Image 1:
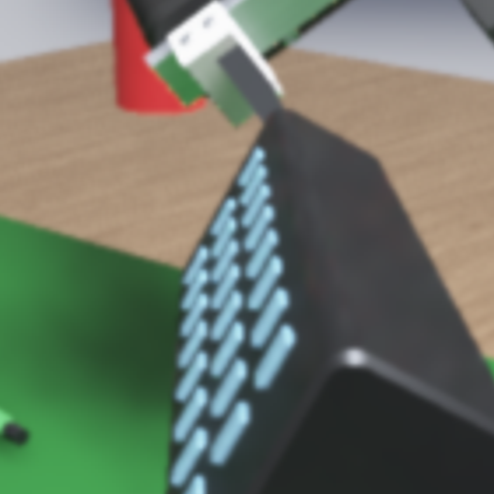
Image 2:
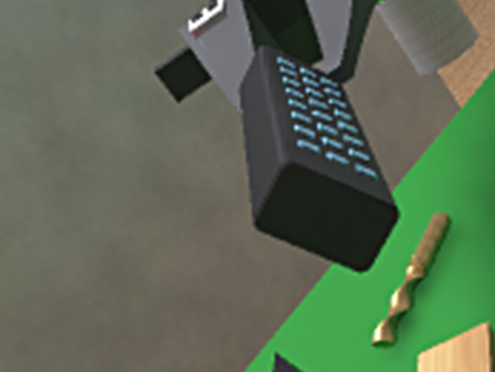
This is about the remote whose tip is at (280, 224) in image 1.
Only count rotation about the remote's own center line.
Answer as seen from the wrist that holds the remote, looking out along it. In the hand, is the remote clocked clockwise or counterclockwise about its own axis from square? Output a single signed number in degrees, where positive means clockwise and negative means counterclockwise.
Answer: 30

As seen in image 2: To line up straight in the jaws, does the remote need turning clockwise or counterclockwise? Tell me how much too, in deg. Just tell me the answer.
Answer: clockwise, 30°

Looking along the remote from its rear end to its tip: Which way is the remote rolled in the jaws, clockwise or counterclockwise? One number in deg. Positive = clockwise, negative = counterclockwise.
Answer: 30

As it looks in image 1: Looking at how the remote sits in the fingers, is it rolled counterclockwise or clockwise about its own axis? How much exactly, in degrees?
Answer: clockwise, 30°
